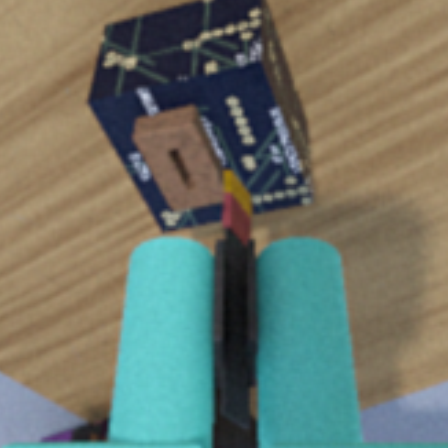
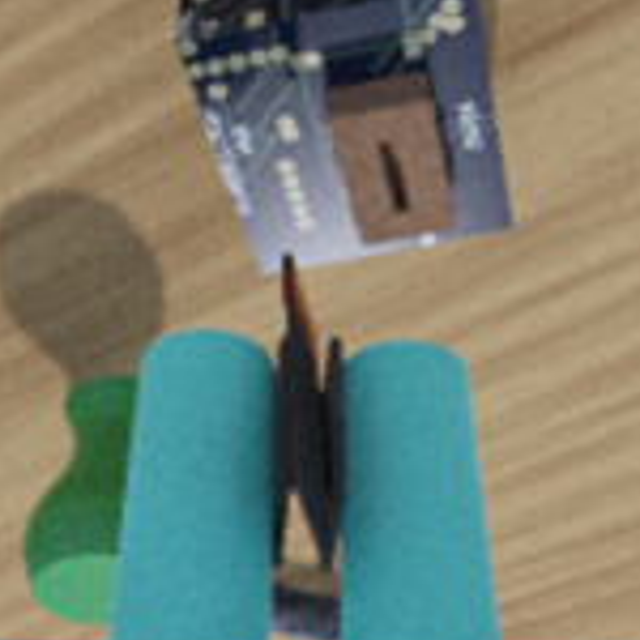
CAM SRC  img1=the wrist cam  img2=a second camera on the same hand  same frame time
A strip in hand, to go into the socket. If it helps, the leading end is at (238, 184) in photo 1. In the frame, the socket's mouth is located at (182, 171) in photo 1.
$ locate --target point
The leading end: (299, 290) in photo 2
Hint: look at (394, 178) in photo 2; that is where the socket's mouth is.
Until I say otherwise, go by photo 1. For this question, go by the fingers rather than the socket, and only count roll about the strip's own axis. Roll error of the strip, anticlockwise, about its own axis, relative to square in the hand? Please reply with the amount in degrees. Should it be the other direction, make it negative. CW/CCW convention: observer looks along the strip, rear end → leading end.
21
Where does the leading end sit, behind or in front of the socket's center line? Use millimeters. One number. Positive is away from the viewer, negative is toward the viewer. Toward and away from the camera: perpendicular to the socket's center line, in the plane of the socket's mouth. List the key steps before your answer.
Photo 1: leading end at (238, 184), socket at (182, 171)
Photo 2: leading end at (299, 290), socket at (394, 178)
Let g be the gap along the axis, d the offset away from photo 1's camera, and s the offset to the right in photo 1
s ≈ 9.7 mm
In photo 1 it looks 1.3 mm out along the axis: 0.7 g + 0.71 d - 0.03 s = 1.3
In photo 2 it looks 10.9 mm out along the axis: 0.66 g - 0.72 d - 0.21 s = 10.9
Solving: g = 10.6 mm, d = -8.2 mm
=> -8.2
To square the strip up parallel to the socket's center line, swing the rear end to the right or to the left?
Left
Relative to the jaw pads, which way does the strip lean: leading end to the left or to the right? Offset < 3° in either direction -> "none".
none
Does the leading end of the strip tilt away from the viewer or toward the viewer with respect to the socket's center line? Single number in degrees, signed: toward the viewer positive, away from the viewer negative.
15
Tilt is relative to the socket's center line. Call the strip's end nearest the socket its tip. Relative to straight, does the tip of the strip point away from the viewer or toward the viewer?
toward
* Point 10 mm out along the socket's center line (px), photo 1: (178, 211)
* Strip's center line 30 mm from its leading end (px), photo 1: (236, 365)
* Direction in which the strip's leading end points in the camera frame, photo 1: [0.01, -0.87, 0.50]
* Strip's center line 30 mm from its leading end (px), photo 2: (309, 467)
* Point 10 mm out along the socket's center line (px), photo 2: (401, 241)
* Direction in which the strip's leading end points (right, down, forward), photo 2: [-0.03, -0.48, 0.88]
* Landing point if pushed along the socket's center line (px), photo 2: (297, 223)
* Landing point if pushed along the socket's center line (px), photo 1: (239, 141)
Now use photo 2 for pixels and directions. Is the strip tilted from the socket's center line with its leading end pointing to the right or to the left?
Left
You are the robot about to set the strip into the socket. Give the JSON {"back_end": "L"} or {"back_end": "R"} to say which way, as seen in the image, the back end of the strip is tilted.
{"back_end": "R"}
